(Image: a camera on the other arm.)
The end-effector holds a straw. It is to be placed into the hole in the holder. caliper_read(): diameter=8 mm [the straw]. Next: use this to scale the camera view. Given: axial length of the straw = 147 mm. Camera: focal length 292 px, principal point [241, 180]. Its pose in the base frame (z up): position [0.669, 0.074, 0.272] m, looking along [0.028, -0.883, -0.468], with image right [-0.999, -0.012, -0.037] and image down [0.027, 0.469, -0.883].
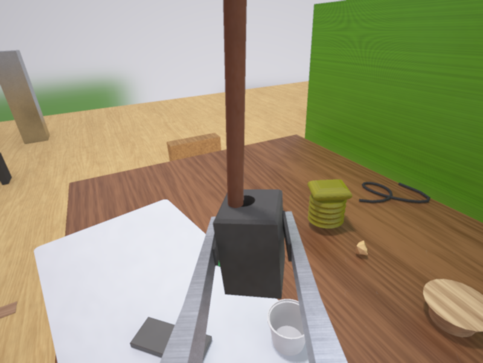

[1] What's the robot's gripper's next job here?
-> Swing the straw's rear end 5.6° left and 9.0° away from the camera, pivoting on its leading end. Shift the straw 4.4 mm right and 2.6 mm away from the camera. Then push it straight in.
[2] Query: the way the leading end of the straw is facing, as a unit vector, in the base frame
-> [0.05, -0.12, -0.99]
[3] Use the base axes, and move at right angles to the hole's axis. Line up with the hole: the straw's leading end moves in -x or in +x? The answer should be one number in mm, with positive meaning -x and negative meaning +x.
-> 4.2
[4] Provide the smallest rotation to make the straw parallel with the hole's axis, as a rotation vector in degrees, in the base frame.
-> [9, 6, 0]
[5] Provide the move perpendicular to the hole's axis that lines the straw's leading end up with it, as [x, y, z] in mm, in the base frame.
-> [-4.2, -2.9, 0.2]
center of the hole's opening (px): [243, 200]
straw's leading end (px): [235, 202]
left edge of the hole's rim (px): [232, 202]
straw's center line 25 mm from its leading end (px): [235, 160]
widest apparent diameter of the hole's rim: 23 px
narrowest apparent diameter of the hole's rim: 11 px
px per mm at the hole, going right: 1.9
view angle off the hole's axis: 60.0°
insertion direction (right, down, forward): [0.10, 0.89, 0.44]
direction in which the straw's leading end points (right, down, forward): [-0.01, 0.82, 0.57]
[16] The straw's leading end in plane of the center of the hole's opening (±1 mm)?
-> yes
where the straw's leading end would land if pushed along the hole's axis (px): [235, 204]
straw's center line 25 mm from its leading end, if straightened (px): [229, 156]
